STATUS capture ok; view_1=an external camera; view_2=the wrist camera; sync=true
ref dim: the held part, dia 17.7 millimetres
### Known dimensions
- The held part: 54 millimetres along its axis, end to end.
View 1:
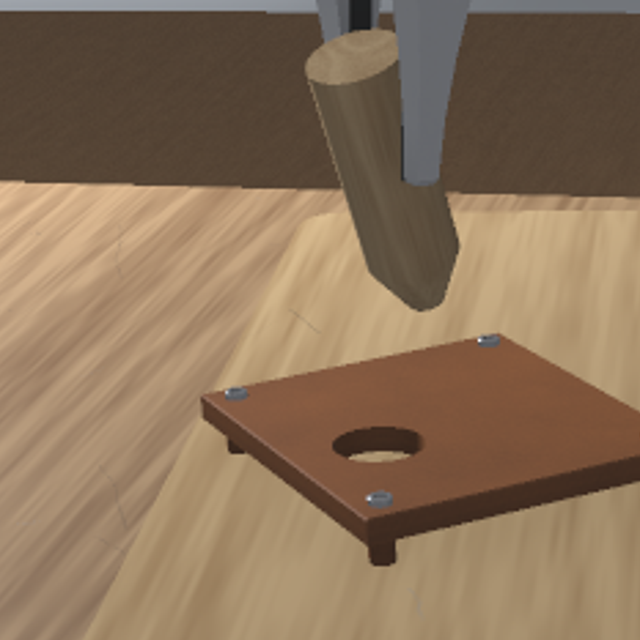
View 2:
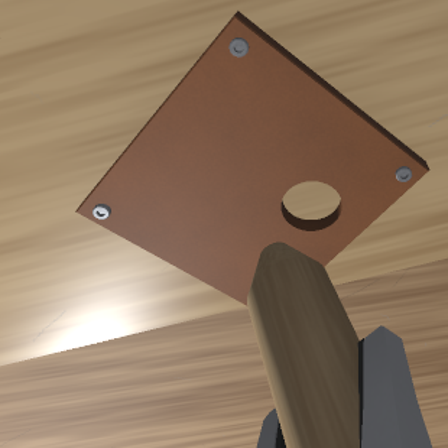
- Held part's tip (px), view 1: (426,300)
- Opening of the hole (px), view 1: (378,443)
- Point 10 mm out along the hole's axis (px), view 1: (376,394)
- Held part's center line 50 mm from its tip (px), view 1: (359,74)
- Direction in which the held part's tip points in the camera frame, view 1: [0.28, 0.76, 0.59]
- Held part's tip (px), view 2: (274,253)
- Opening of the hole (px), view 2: (311,206)
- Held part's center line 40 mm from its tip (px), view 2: (342,433)
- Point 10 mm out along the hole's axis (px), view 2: (311,229)
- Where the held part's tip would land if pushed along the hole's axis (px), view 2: (281,186)
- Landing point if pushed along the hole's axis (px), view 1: (430,432)
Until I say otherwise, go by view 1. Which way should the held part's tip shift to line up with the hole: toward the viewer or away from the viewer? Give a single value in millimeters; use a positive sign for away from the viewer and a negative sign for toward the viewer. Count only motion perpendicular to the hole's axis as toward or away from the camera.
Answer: -5.1
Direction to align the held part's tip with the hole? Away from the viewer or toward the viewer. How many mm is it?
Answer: Toward, 5.1 mm
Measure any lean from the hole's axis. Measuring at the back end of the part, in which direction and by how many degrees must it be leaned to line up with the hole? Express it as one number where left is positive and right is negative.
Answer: -12°
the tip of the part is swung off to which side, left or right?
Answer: right
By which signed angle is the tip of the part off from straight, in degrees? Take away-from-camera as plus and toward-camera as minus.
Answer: +16°
